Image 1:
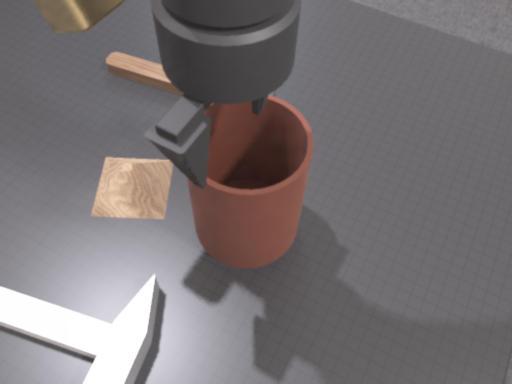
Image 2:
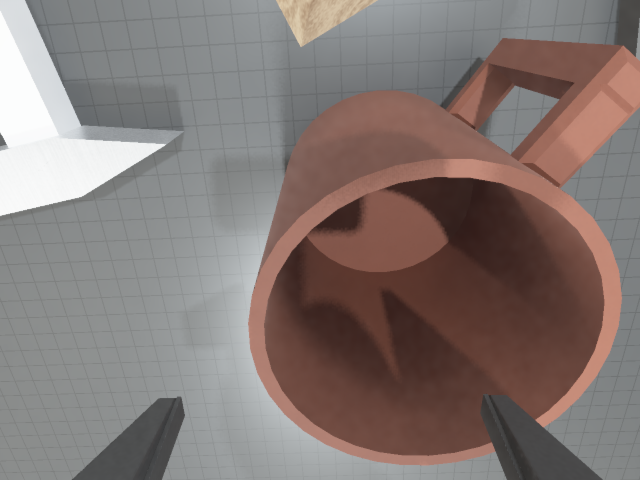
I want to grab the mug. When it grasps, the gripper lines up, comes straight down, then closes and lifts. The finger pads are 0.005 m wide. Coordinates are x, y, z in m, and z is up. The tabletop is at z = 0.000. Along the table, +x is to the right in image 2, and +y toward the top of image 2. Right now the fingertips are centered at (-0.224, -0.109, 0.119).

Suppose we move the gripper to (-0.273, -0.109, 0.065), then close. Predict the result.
A finger hits the mug on the way in.

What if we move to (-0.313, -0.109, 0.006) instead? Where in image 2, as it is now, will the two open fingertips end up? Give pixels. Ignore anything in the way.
(45, 199) and (179, 197)

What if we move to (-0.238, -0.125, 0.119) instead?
(123, 464) and (398, 463)

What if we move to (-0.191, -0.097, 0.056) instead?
(344, 223) and (532, 220)

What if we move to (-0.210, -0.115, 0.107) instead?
(266, 387) and (525, 384)

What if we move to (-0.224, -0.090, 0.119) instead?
(169, 323) and (497, 319)

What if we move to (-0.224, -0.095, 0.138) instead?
(129, 433) and (535, 430)
